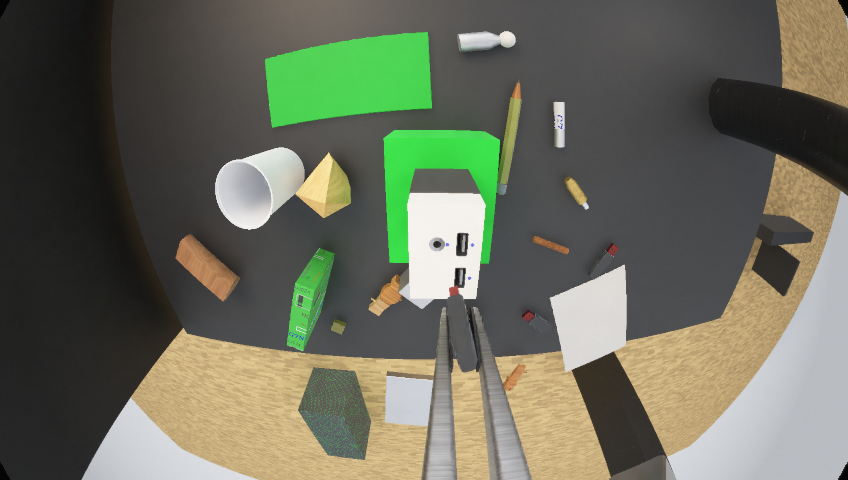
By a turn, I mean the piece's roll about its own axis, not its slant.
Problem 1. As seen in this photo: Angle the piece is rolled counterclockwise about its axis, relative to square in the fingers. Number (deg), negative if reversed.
17
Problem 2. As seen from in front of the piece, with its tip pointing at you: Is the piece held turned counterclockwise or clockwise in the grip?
Clockwise
